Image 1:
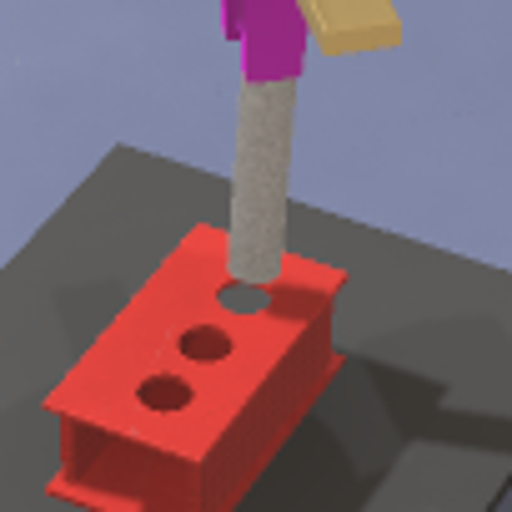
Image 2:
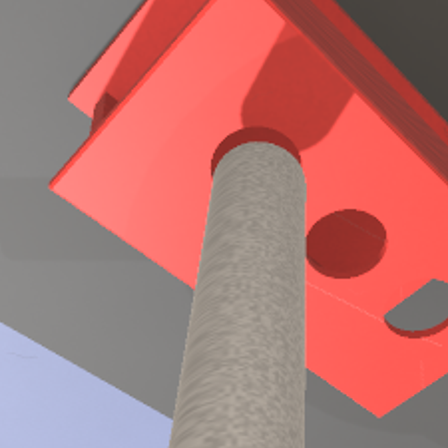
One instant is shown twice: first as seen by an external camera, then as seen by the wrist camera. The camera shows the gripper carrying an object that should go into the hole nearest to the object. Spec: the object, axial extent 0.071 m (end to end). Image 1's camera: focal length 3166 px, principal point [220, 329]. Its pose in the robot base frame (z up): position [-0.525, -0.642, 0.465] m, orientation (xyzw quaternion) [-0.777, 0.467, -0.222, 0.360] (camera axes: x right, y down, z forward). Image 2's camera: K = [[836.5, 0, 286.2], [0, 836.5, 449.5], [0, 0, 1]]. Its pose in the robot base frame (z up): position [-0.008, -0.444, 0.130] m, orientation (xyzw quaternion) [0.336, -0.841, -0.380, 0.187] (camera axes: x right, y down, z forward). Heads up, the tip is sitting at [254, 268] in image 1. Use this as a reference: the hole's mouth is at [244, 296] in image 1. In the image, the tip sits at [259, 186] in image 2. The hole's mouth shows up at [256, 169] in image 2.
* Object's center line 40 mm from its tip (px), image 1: [266, 106]
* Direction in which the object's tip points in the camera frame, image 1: [-0.06, 0.82, 0.56]
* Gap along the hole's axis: 7.2 mm
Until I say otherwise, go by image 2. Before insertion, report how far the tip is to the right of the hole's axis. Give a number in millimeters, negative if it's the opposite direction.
+0.2
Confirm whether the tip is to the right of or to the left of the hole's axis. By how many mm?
Right, 0.2 mm
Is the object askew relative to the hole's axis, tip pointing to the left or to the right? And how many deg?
Right, 4°
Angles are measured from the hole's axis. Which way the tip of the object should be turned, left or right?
It should be turned to the left.
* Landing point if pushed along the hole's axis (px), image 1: [253, 295]
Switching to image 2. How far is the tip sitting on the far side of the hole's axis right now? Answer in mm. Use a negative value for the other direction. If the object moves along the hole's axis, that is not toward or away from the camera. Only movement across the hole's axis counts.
-2.0
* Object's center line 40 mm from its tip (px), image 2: [241, 402]
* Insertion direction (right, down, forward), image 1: [-0.01, 0.77, 0.64]
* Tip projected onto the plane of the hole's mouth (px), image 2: [257, 155]
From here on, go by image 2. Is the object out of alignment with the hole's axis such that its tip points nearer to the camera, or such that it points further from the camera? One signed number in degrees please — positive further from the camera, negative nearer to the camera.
+5
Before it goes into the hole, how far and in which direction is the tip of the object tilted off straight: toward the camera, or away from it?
5° away from the camera
